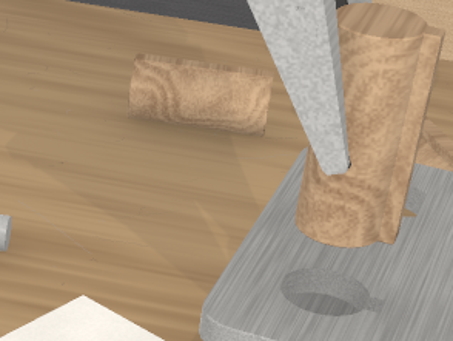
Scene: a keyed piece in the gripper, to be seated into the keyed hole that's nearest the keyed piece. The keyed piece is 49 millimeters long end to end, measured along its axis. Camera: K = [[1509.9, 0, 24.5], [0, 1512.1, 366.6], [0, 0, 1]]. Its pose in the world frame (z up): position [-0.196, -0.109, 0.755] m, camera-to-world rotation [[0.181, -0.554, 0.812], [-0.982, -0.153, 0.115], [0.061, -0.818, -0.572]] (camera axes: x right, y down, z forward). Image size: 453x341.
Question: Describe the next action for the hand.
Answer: It's lined up and straight, so slide it straight in.

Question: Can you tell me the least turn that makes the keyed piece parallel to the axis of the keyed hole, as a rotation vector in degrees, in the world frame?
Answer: [0, 0, 0]

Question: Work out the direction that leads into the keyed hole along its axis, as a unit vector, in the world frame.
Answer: [0.00, 0.00, -1.00]

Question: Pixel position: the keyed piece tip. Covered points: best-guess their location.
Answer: (338, 226)

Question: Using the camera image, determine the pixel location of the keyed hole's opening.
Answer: (325, 291)

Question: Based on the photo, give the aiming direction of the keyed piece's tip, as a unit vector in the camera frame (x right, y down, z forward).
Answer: [-0.06, 0.82, 0.57]

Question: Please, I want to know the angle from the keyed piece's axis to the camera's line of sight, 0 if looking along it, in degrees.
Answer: 62

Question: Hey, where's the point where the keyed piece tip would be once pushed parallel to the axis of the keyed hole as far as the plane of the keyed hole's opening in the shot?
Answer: (325, 291)
